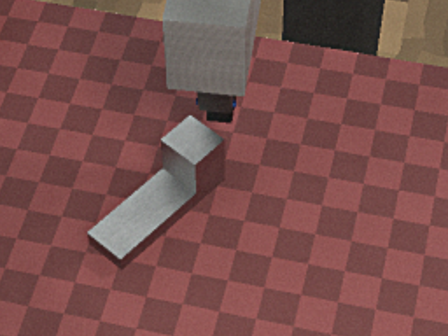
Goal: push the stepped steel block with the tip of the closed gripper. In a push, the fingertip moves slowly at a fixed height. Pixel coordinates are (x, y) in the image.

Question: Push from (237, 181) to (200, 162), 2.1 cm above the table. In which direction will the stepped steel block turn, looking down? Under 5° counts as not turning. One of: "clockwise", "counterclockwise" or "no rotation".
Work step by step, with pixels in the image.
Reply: In the image, it goes mostly left.
The center of mass is at (171, 184). Projected to the push's height, it's at (171, 177).
The push's line passes above the center of mass.
Pushing left, above the center of mass, turns it counterclockwise.
Answer: counterclockwise
